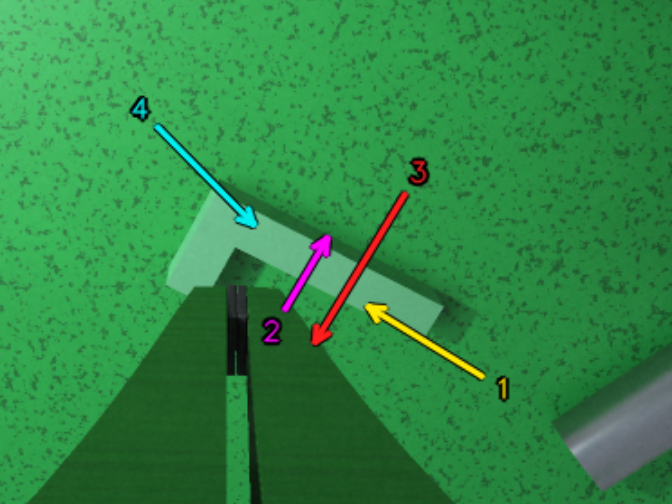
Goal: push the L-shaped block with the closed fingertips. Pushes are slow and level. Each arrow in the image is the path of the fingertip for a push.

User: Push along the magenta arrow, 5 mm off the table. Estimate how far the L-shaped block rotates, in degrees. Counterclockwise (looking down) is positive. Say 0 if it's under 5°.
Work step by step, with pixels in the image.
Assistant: The push goes from [285, 309] to [327, 238].
In the image, it goes mostly up.
The center of mass is at [293, 258].
The push's line passes right of the center of mass.
Pushing up, right of the center of mass, turns it counterclockwise.
Answer: 27
